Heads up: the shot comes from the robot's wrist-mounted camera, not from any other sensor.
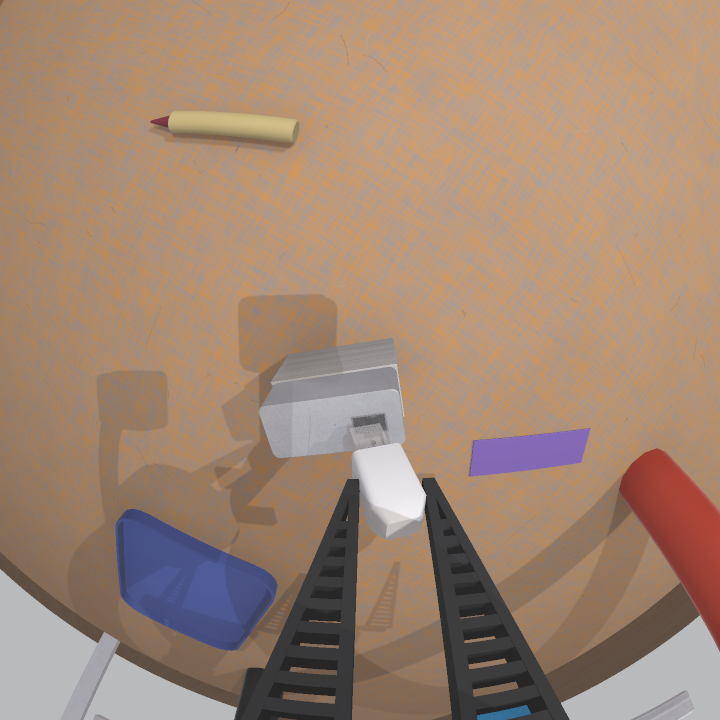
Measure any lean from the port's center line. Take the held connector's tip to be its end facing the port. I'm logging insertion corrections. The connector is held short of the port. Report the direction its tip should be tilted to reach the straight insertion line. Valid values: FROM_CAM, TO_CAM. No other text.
FROM_CAM
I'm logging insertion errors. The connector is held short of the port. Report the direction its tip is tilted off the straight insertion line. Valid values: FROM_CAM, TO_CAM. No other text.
TO_CAM
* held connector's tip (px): (364,431)
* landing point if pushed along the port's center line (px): (364,425)
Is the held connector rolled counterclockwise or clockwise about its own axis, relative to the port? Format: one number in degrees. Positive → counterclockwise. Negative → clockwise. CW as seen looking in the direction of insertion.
-9
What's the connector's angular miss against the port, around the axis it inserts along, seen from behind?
9 degrees clockwise
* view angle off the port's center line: 31°
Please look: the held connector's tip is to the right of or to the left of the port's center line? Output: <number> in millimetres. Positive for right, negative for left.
-2
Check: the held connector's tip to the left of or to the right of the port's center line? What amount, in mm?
left, 2 mm
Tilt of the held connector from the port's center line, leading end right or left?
left
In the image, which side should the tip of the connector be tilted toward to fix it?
Right
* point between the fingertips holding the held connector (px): (390,484)
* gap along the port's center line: 5 mm
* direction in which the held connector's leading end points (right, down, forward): [-0.25, -0.50, 0.83]
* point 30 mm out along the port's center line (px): (367,473)
